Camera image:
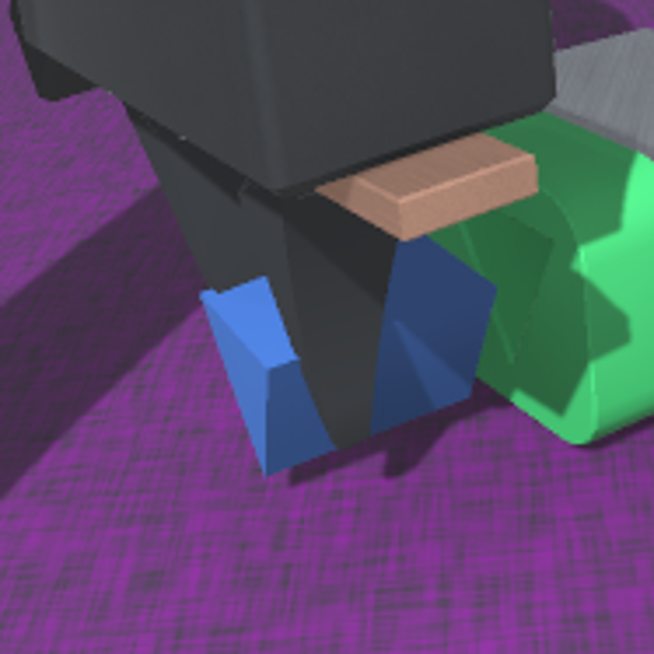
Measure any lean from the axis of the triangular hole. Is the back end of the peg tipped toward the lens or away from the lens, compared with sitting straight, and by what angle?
Away from the lens, 3°

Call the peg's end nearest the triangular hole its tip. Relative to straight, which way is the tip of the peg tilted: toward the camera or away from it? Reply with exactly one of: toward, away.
toward

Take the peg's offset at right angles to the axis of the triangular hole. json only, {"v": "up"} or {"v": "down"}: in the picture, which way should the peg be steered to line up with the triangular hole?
{"v": "up"}

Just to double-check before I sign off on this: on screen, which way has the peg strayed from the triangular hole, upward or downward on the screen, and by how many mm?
Downward, 4.2 mm

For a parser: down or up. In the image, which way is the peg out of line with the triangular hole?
down
